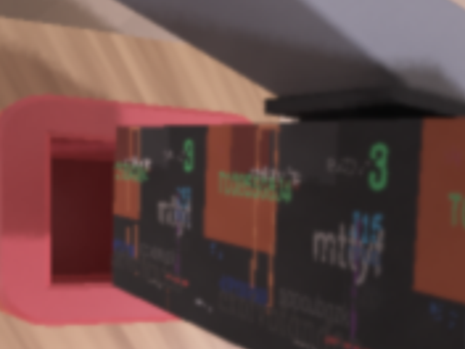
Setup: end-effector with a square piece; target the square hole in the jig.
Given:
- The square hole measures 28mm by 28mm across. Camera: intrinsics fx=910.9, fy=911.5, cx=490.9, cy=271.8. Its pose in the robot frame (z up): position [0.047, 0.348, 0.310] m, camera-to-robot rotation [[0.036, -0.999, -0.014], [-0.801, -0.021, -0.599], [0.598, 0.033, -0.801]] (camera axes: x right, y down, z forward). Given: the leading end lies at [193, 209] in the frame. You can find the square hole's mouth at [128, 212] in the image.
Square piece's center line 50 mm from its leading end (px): [320, 233]
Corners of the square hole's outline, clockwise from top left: [51, 136], [198, 147], [198, 282], [51, 284]
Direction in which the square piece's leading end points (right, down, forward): [-0.60, -0.12, 0.79]
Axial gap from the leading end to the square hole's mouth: 2.62 cm
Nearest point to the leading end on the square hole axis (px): [170, 210]
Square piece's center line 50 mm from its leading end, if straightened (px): [318, 201]
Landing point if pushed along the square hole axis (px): [150, 212]

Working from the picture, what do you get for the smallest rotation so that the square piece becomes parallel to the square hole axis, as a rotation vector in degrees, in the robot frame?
[-1, 5, 0]

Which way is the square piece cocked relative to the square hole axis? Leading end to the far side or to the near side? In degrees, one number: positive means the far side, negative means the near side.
0

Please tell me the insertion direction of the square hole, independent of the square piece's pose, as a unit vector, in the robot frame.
[0.00, 0.00, -1.00]

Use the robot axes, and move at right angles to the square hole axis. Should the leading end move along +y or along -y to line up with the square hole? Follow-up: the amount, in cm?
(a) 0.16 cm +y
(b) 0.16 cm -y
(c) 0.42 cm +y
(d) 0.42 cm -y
c

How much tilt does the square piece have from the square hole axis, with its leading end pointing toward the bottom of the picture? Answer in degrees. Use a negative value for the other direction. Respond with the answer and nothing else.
-5

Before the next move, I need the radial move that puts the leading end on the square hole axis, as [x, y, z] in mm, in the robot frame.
[-0.3, 4.2, 0.0]

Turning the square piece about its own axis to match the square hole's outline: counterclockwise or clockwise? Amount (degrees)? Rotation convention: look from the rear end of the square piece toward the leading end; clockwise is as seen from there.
0°

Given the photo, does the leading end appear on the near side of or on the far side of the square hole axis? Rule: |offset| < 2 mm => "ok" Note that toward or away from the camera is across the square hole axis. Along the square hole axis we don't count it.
Far side

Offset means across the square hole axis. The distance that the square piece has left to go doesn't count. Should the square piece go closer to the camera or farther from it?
Closer

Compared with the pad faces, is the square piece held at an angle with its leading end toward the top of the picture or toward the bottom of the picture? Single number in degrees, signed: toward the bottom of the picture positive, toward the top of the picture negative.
-6
